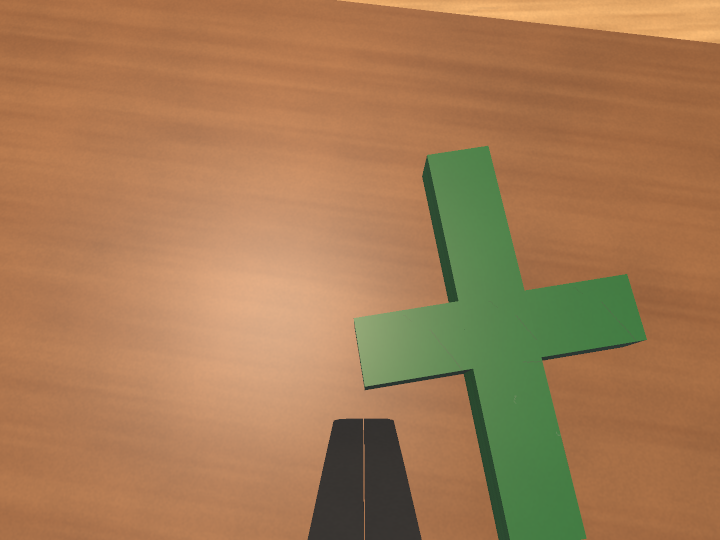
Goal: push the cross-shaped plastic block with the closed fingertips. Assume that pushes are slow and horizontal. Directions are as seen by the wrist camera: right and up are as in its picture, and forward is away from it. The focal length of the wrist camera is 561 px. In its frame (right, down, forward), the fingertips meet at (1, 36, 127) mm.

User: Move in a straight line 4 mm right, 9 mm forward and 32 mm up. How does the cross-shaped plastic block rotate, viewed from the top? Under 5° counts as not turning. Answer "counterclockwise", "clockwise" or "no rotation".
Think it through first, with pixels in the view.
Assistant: The push goes from (363, 429) to (380, 286).
In the view, it goes mostly up.
The center of mass is at (493, 333).
The push's line passes left of the center of mass.
Pushing up, left of the center of mass, turns it clockwise.
Answer: clockwise

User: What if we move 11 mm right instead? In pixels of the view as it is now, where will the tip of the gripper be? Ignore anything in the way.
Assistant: (414, 429)
